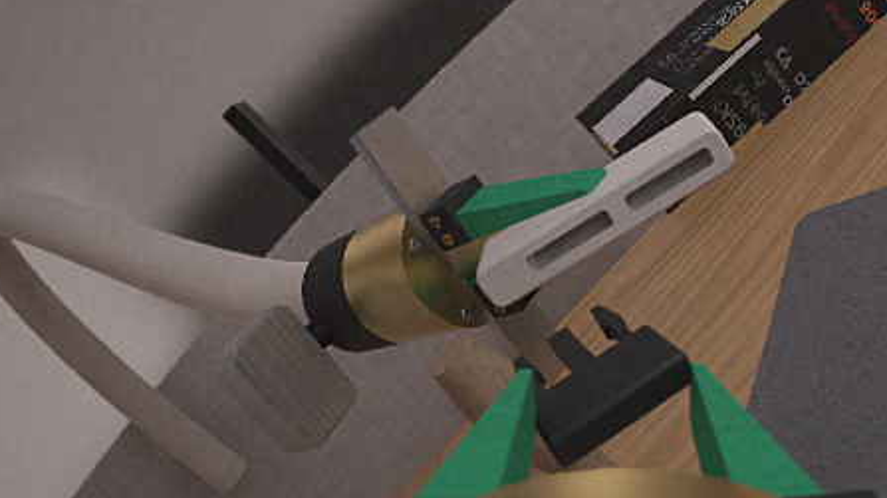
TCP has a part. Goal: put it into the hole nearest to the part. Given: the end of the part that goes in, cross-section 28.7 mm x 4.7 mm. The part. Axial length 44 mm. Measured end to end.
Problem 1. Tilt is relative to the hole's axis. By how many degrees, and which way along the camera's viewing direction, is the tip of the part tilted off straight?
9° away from the camera

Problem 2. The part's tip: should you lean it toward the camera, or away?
toward

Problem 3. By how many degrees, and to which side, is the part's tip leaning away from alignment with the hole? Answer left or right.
17 degrees, left

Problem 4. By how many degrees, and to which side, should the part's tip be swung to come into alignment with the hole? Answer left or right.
17 degrees, right

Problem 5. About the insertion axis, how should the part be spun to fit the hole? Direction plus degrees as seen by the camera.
CCW 5°

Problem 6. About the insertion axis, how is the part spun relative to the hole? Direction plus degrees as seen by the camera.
CW 5°

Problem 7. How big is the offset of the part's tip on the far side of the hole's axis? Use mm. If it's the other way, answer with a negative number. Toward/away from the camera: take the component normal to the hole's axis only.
5

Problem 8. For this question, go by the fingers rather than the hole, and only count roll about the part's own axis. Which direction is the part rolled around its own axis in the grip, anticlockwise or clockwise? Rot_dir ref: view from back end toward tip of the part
anticlockwise

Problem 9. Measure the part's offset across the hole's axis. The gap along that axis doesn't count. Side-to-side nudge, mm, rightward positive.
2 mm
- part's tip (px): (560, 339)
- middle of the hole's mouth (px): (569, 241)
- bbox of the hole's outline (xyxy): [526, 209, 613, 271]
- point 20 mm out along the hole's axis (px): (569, 265)
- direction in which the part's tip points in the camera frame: [-0.33, -0.20, 0.92]
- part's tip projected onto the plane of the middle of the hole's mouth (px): (561, 256)
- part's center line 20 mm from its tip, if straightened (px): (559, 382)
